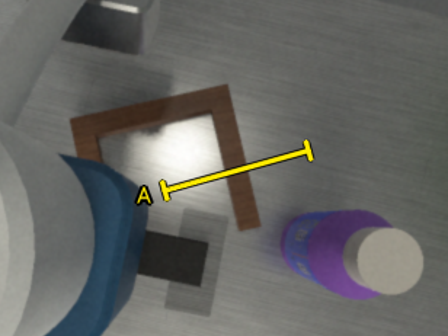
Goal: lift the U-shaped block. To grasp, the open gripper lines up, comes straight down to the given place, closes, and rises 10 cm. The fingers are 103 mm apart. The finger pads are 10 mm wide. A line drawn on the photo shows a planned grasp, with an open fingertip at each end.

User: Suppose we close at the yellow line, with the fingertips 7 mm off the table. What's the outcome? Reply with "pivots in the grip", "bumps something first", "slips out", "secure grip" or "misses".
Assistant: secure grip
